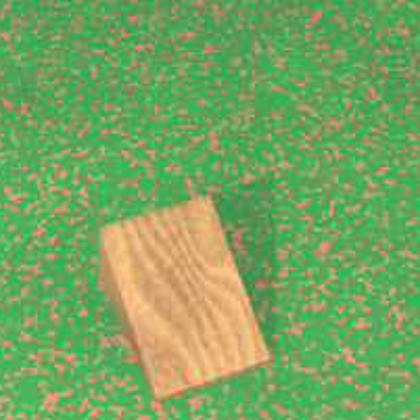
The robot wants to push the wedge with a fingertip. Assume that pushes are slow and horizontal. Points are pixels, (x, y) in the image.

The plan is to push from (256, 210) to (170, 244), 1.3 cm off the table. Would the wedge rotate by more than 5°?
Yes.
